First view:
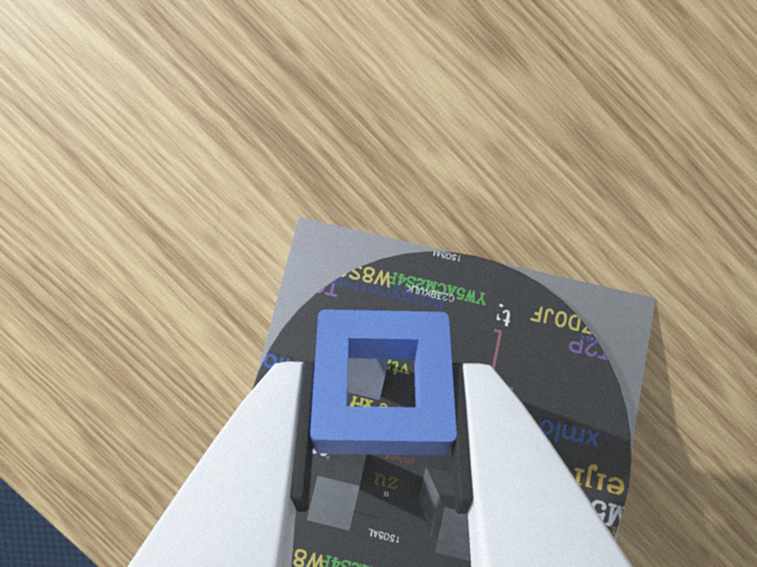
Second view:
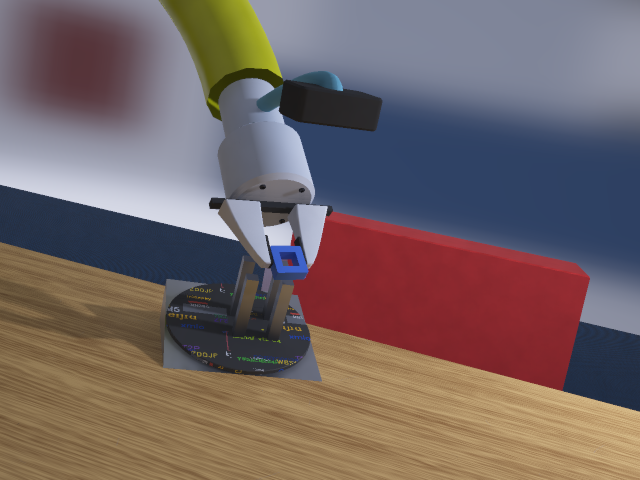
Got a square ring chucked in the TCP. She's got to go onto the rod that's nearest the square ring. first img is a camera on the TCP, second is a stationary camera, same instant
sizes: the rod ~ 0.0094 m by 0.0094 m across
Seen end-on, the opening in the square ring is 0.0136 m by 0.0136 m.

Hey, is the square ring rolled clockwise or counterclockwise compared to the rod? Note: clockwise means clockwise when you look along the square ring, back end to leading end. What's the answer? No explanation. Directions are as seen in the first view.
counterclockwise

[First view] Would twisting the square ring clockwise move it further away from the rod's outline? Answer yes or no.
No

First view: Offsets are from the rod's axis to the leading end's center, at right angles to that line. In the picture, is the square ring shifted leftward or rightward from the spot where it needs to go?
It's shifted rightward.

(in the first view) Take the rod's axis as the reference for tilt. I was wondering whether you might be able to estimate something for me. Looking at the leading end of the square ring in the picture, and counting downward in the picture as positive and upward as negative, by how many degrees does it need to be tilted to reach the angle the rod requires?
-21.8°

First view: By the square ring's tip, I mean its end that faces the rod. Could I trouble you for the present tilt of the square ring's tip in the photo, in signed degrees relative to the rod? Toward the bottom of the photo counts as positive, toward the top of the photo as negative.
+21.8°

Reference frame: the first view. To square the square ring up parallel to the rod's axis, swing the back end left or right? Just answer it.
left

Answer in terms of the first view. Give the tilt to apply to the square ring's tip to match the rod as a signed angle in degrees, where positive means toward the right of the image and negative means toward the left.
+2.3°

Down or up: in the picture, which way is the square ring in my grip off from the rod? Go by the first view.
down

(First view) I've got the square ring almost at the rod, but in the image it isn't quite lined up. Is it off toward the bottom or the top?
bottom
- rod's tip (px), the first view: (363, 374)
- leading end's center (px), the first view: (381, 390)
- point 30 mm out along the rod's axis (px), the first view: (358, 374)
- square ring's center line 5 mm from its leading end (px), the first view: (382, 381)
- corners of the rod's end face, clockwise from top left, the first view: (348, 348), (389, 358), (379, 399), (338, 390)
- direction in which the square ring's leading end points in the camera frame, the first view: [-0.03, 0.51, 0.86]
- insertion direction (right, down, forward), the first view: [0.01, 0.16, 0.99]
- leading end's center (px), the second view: (285, 266)
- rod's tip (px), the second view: (287, 281)
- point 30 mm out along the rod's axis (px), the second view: (297, 248)
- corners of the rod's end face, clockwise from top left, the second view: (281, 277), (292, 279), (294, 285), (282, 284)
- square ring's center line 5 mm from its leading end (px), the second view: (287, 262)
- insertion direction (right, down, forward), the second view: [-0.26, 0.87, 0.42]
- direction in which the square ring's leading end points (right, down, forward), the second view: [-0.35, 0.62, 0.70]
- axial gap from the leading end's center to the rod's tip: 12.0 mm
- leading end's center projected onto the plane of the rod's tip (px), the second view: (281, 279)
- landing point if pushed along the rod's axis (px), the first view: (381, 388)

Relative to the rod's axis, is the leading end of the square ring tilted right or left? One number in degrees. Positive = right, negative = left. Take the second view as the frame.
-8.4

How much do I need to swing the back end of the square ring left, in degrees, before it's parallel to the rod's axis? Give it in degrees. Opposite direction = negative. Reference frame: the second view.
8.4

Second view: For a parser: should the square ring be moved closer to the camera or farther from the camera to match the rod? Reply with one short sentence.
It should be moved closer to the camera.

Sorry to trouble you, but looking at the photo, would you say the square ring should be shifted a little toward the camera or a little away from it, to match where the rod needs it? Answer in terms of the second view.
toward
